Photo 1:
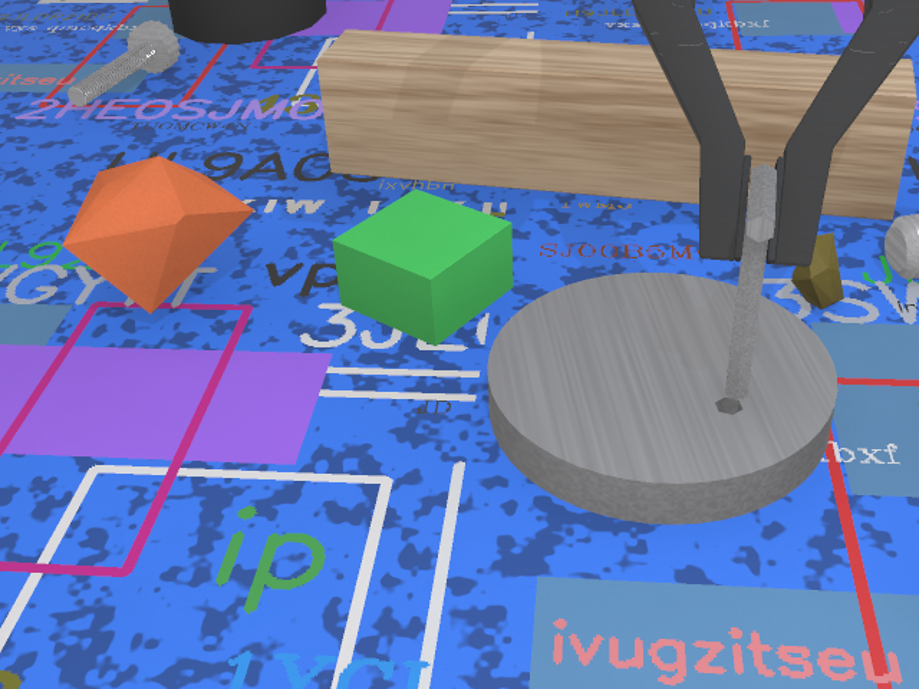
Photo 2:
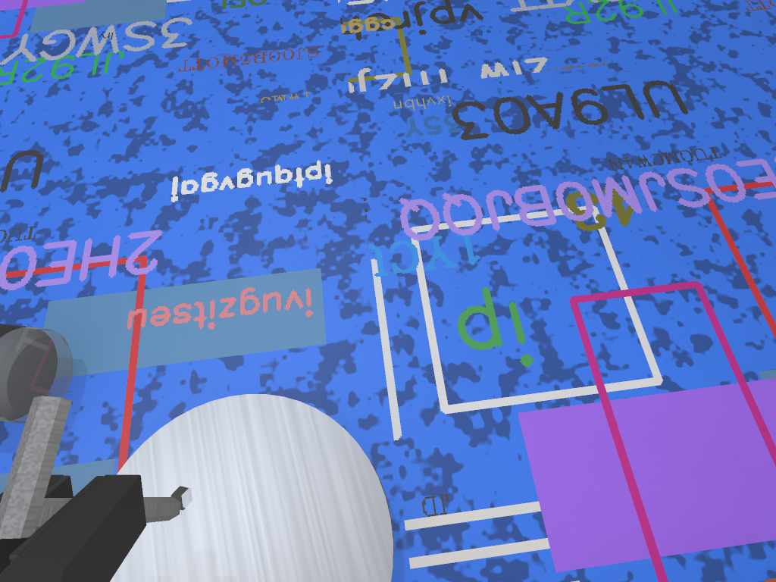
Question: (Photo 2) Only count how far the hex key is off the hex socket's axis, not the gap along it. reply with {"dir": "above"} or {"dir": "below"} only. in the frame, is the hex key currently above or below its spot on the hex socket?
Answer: {"dir": "below"}
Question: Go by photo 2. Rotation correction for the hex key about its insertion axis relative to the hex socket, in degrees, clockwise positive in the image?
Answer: -18
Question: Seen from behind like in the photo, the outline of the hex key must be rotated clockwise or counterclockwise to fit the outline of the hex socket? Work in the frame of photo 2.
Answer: counterclockwise
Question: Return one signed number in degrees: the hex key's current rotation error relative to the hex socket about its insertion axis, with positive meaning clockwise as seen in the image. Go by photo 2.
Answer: 18
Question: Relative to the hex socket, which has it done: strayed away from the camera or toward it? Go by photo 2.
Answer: away
